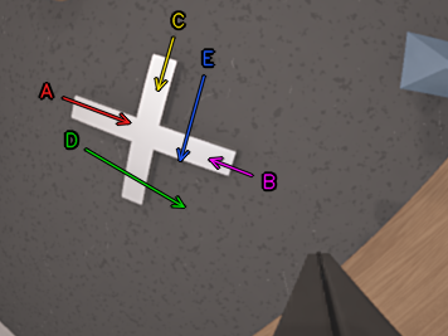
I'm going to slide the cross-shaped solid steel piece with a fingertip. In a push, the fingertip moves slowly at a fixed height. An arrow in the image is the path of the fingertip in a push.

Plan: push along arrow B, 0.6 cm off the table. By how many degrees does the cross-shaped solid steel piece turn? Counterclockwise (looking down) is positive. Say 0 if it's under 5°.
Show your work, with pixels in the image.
The push goes from (251, 175) to (210, 159).
In the image, it goes mostly left.
The center of mass is at (147, 132).
The push's line passes through the center of mass.
Pushing left, through the center of mass, slides it with almost no turn.
Answer: 0
